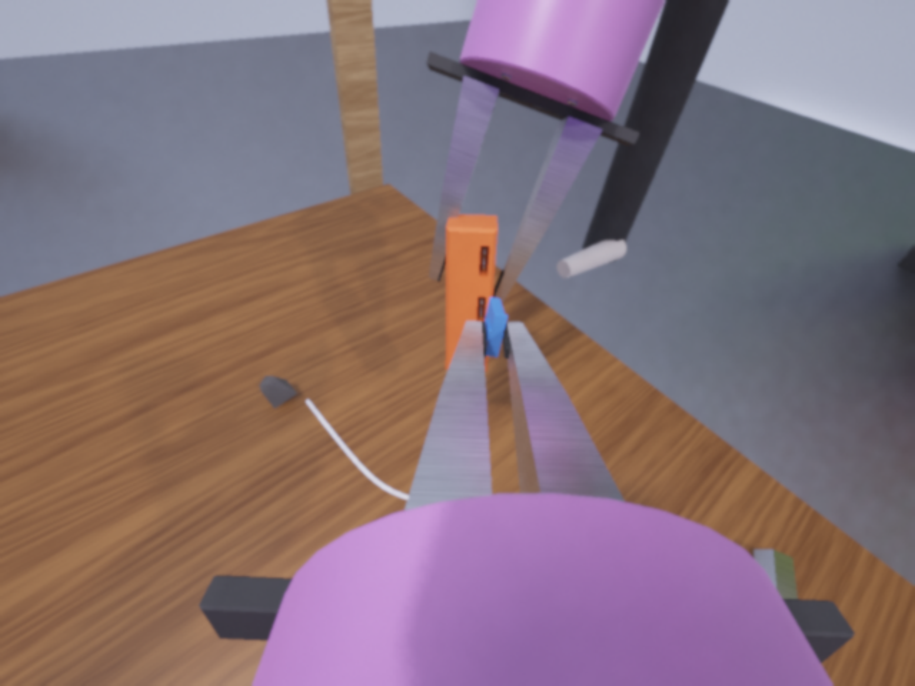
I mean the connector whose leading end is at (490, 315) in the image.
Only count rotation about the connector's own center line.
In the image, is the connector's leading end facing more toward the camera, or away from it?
Away
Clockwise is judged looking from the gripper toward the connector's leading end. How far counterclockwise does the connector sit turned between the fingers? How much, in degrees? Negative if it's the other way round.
-8
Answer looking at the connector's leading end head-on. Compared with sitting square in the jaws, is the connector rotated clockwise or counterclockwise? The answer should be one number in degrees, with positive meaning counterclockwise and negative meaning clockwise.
8
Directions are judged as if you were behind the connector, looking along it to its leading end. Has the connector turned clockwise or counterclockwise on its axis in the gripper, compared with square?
Clockwise
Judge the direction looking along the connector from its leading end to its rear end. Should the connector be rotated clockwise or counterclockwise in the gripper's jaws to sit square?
Clockwise
